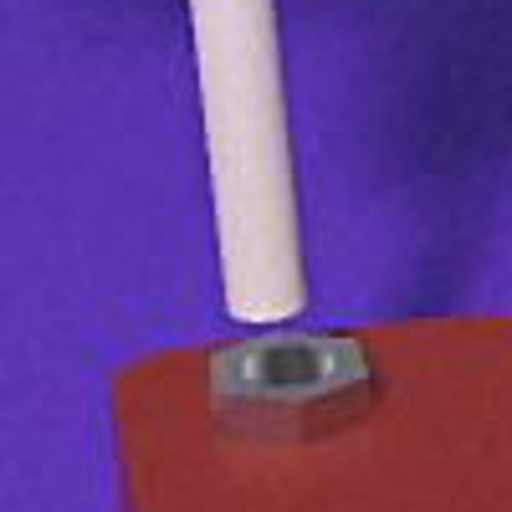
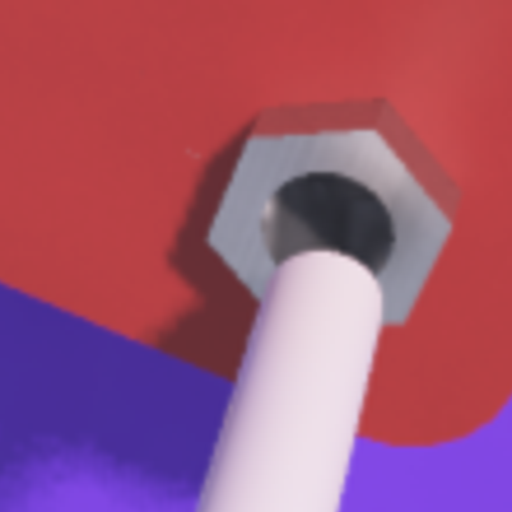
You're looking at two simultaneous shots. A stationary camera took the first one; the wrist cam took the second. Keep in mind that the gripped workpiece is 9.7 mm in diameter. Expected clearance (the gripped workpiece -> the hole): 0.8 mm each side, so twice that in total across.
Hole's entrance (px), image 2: (327, 232)
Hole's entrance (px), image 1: (288, 365)
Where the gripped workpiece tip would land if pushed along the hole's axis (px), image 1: (270, 361)
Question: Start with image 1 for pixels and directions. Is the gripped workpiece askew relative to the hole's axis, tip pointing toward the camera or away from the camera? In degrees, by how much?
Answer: 1.0° away
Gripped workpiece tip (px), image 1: (267, 303)
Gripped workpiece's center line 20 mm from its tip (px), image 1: (249, 151)
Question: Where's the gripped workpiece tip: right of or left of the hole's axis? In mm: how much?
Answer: 2.1 mm left
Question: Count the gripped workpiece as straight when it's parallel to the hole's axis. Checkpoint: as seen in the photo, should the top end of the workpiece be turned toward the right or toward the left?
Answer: right
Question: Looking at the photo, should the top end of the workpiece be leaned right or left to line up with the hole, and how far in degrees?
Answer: Right, 2.5°
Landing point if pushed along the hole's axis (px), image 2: (340, 258)
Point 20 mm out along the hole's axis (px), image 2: (279, 355)
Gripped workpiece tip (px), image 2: (323, 303)
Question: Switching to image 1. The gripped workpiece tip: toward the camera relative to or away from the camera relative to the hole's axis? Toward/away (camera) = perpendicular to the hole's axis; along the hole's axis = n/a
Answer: Away
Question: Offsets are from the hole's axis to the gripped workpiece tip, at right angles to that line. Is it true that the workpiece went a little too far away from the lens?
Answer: Yes
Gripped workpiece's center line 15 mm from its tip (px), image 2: (296, 402)
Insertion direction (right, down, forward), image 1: [0.04, 0.92, 0.38]
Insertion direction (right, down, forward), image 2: [0.26, -0.53, 0.81]
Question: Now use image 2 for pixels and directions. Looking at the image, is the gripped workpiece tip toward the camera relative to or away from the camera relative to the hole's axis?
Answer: Away
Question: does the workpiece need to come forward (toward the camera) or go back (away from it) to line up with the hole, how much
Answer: forward, 1.9 mm
